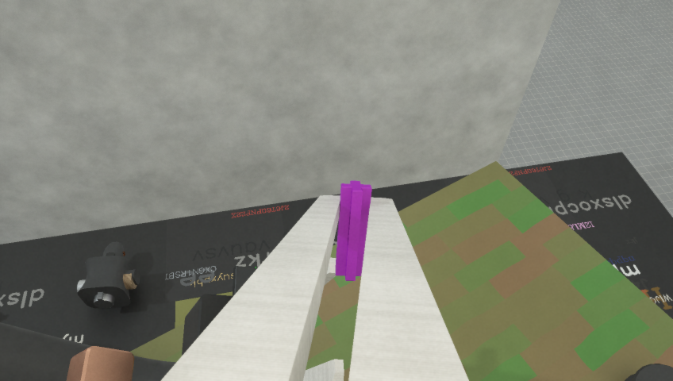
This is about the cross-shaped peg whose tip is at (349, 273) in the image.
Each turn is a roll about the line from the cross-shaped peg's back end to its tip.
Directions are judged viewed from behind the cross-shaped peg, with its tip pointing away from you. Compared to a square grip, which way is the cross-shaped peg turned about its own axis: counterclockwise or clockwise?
Counterclockwise
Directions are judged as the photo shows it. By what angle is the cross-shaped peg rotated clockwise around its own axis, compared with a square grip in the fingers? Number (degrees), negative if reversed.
-8.6
